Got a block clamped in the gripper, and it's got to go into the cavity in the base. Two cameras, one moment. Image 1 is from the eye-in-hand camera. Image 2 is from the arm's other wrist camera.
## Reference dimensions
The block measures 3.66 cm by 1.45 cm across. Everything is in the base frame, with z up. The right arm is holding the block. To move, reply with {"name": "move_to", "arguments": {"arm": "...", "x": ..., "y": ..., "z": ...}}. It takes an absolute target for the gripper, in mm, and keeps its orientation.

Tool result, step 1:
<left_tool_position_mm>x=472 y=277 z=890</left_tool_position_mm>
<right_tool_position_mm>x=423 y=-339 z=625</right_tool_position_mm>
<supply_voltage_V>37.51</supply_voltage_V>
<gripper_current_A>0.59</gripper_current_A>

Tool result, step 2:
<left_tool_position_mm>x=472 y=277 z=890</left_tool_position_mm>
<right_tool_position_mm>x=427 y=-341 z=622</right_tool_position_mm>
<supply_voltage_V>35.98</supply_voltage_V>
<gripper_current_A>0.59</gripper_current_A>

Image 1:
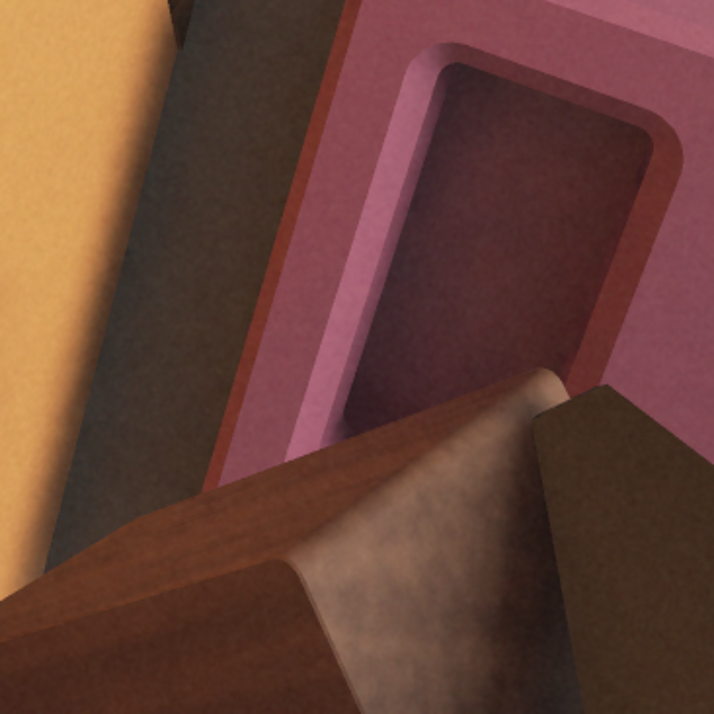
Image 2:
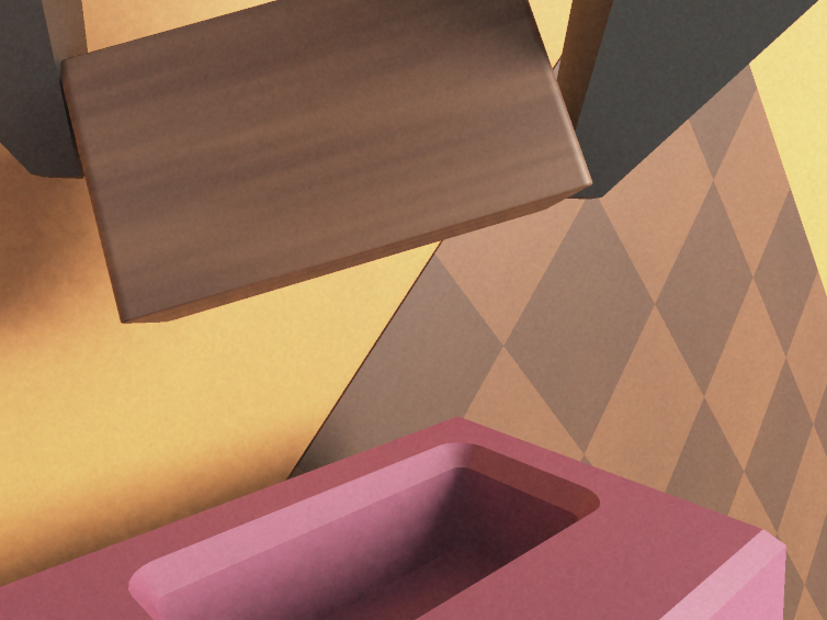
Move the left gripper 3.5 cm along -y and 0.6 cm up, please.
{"name": "move_to", "arguments": {"arm": "left", "x": 472, "y": 242, "z": 896}}

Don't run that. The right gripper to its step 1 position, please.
{"name": "move_to", "arguments": {"arm": "right", "x": 423, "y": -339, "z": 625}}

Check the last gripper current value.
0.59 A
